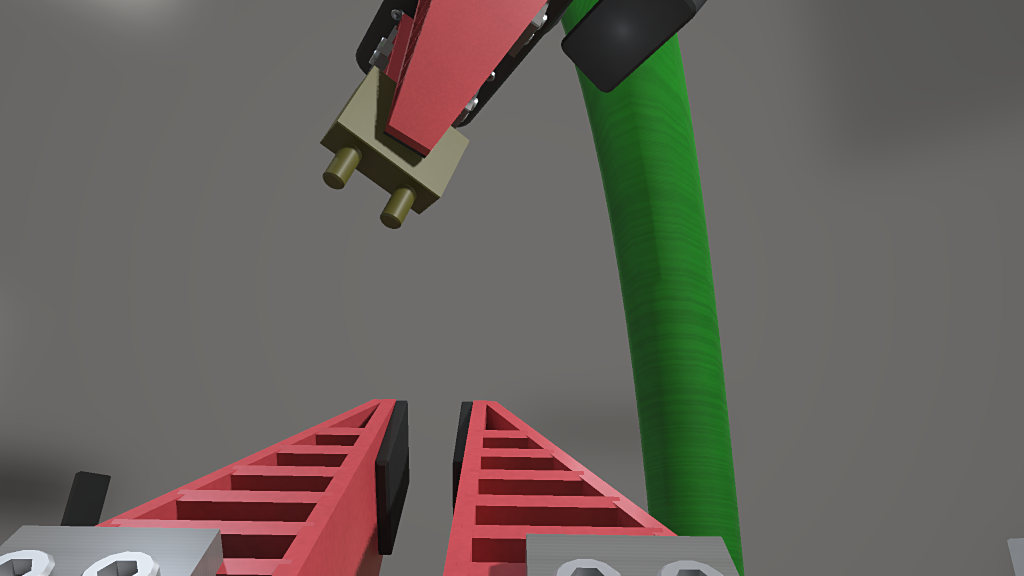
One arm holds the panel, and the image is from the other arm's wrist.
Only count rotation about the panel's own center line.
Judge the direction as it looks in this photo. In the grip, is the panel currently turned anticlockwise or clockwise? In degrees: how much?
clockwise, 5.3°
